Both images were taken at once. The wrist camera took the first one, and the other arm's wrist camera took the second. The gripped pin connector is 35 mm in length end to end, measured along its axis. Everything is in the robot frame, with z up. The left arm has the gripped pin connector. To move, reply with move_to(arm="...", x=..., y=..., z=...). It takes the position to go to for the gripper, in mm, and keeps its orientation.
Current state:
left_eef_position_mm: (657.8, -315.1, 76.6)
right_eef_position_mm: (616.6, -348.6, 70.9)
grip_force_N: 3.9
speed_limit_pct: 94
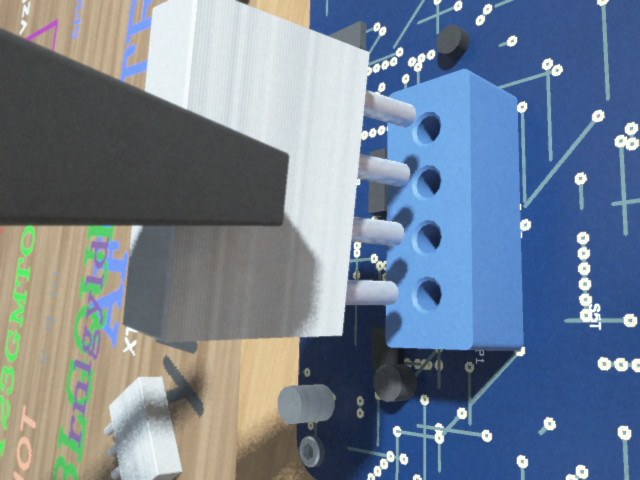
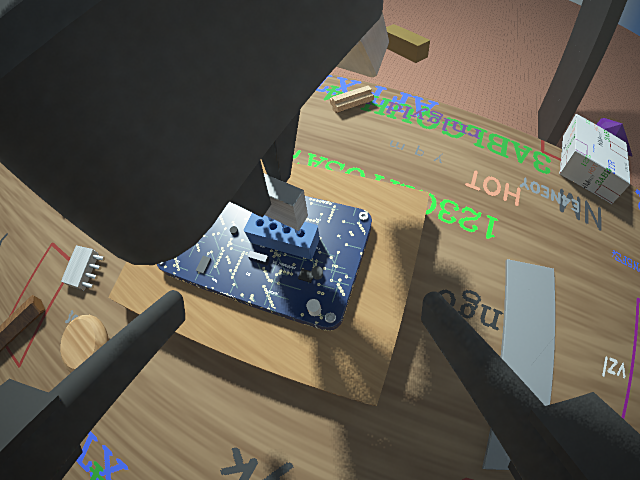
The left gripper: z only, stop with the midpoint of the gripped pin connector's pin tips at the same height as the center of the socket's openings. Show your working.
Now at (657.8, -315.1, 76.6)
Move by (0.0, 0.0, -6.3)
x: 657.8 + 0.0 = 657.8
y: -315.1 + 0.0 = -315.1
z: 76.6 - 6.3 = 70.3
Answer: move_to(arm="left", x=657.8, y=-315.1, z=70.3)
